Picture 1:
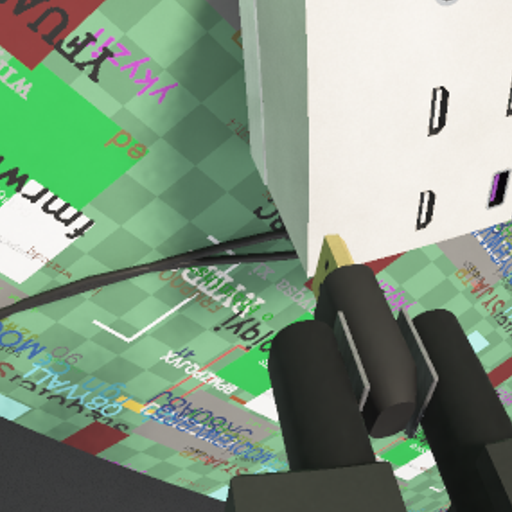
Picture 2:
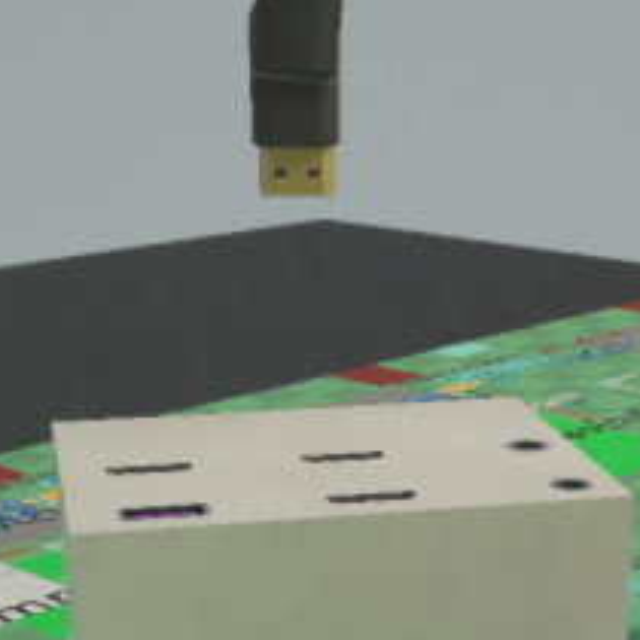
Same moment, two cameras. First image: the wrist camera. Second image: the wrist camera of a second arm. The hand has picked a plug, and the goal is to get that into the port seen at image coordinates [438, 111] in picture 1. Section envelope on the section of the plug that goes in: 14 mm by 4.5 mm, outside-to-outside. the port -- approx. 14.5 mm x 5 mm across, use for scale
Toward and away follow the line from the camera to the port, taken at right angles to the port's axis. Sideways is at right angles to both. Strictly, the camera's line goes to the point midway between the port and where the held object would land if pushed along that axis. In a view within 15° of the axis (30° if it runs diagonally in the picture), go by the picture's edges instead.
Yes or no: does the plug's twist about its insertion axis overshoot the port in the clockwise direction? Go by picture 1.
Yes
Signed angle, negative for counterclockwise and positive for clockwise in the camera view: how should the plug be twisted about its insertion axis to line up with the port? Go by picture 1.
-10°
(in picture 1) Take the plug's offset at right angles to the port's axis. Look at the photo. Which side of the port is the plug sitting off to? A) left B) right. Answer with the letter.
A
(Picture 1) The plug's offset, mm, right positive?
-38 mm
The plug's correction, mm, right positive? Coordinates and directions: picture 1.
38 mm
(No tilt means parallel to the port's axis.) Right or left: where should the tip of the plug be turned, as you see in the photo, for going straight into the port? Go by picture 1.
left
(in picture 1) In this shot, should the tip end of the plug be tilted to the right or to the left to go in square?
It should be tilted to the left.
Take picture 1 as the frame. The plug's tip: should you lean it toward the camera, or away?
toward
